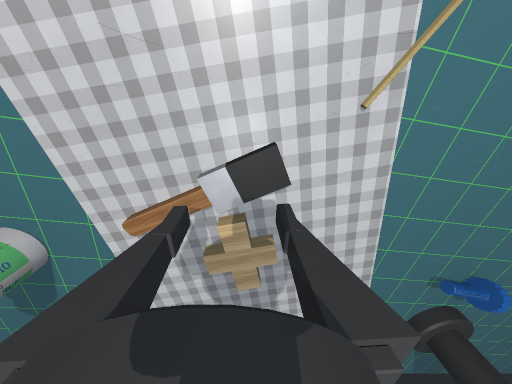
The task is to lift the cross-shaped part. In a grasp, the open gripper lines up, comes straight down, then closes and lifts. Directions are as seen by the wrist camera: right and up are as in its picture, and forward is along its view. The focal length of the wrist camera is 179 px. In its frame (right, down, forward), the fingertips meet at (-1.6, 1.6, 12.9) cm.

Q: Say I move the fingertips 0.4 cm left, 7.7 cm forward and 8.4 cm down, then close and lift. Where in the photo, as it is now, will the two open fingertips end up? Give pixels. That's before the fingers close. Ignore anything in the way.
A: (211, 279) and (265, 277)

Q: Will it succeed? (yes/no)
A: yes
